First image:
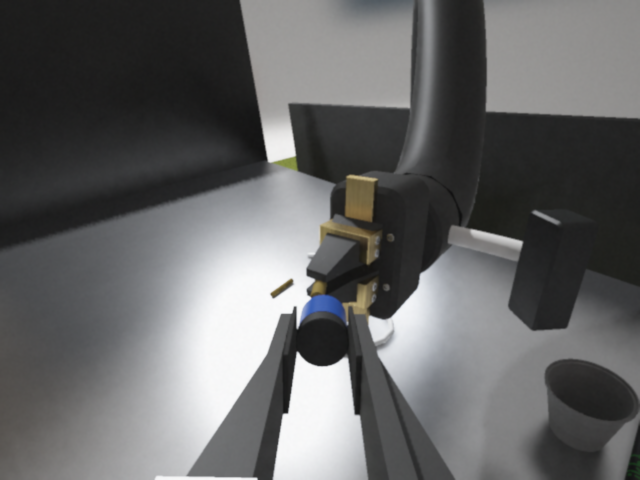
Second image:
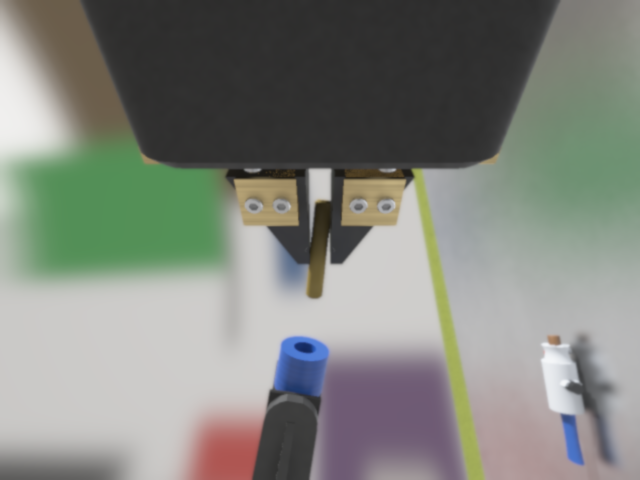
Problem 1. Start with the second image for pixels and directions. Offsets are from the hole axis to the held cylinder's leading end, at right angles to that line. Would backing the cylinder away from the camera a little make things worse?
Yes

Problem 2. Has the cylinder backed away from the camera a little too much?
Yes

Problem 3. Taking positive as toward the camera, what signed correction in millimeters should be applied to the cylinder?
+3.5 mm

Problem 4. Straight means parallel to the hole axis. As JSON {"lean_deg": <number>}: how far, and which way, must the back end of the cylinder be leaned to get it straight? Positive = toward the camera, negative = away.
{"lean_deg": -3}

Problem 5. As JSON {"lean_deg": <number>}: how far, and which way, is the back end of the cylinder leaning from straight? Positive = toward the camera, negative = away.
{"lean_deg": 3}

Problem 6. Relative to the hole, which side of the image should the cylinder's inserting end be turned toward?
Left
